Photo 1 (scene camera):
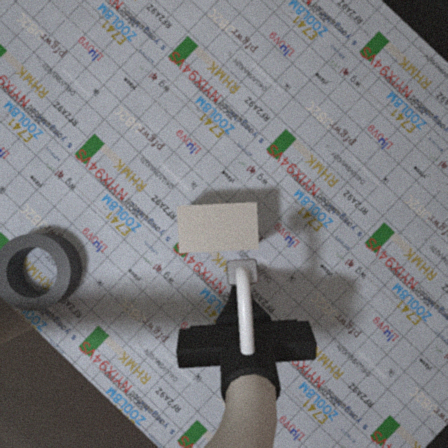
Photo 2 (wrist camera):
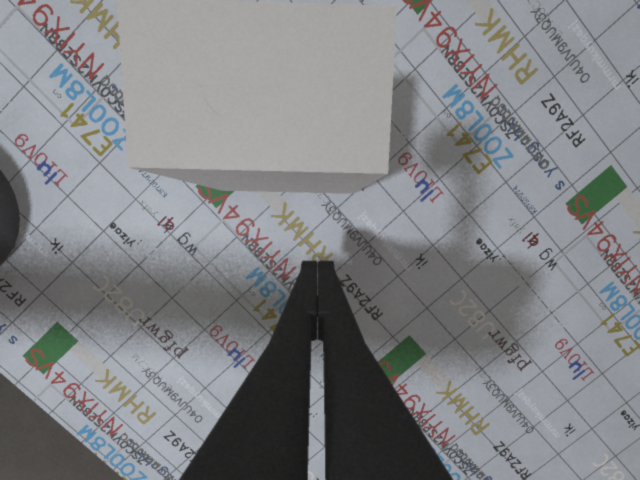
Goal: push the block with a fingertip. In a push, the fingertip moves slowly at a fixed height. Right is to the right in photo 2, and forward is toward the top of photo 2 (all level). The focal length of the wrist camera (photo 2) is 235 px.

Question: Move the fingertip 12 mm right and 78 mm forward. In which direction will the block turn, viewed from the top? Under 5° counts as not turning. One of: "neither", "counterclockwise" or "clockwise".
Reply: counterclockwise

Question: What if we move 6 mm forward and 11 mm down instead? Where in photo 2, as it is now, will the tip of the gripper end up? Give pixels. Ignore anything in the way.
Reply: (317, 258)

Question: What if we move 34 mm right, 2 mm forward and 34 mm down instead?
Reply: (365, 258)

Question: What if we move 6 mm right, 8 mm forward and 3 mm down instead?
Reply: (328, 259)

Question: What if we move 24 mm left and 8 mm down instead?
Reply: (277, 270)

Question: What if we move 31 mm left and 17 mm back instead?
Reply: (263, 302)

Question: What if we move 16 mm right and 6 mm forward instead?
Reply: (345, 263)

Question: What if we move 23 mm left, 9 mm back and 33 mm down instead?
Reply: (284, 274)

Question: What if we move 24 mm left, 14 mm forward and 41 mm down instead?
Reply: (285, 240)
